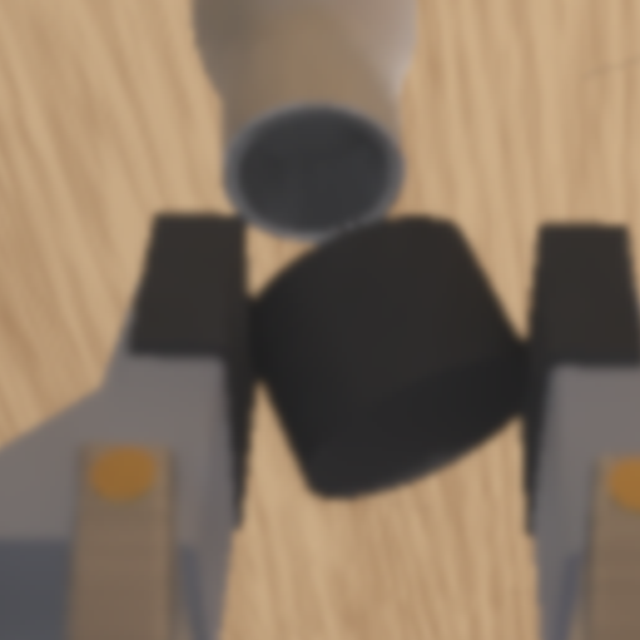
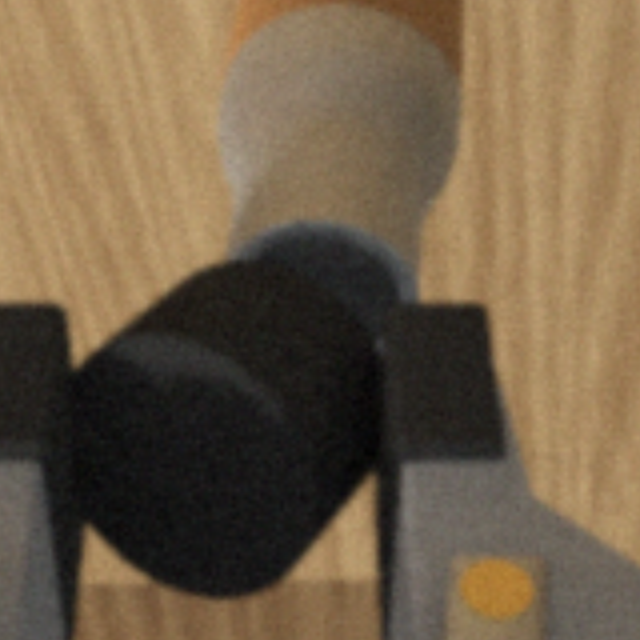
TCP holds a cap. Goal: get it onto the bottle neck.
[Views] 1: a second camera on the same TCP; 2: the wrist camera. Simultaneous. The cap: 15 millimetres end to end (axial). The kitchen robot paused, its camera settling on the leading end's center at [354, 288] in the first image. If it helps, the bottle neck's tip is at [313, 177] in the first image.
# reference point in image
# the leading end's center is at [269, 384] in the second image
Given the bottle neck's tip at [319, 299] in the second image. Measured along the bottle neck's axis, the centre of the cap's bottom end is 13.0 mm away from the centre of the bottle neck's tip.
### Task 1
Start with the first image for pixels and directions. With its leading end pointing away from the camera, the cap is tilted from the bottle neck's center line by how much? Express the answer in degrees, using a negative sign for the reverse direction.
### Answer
-17

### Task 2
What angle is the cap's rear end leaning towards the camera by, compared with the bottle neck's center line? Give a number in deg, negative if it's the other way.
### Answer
-17

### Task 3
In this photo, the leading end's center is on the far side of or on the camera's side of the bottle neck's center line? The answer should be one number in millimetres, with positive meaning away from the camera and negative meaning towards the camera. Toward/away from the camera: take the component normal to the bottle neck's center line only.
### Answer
+2.2

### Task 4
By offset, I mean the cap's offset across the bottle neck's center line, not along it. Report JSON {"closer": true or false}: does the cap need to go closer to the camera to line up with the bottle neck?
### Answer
{"closer": true}

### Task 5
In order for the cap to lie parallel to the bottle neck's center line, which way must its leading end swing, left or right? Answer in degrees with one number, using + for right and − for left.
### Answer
+20

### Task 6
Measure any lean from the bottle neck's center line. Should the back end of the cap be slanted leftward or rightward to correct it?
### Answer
It should be slanted leftward.

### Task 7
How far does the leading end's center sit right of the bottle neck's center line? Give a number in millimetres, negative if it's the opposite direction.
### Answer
+3.0

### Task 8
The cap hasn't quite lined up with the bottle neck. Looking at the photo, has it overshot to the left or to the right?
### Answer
It has overshot to the right.
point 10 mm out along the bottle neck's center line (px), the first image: [317, 250]
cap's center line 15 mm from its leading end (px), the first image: [424, 430]
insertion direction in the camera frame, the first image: [-0.09, -0.68, 0.73]
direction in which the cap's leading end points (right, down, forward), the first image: [-0.42, -0.79, 0.45]
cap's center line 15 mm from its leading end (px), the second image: [182, 470]
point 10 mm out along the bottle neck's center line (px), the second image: [310, 379]
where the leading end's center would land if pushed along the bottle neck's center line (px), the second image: [284, 279]
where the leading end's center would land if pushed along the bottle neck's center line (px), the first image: [346, 192]

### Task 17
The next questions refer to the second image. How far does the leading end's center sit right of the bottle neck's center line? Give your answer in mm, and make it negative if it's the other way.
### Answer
-3.3
